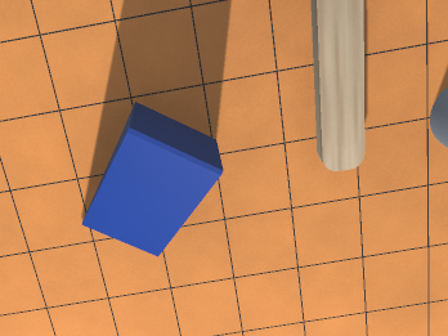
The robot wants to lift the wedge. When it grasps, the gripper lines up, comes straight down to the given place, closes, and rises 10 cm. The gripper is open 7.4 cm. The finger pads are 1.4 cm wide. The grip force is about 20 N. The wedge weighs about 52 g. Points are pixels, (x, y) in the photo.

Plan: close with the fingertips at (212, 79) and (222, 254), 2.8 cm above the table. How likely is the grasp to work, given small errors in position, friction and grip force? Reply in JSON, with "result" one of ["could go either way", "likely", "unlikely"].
{"result": "unlikely"}
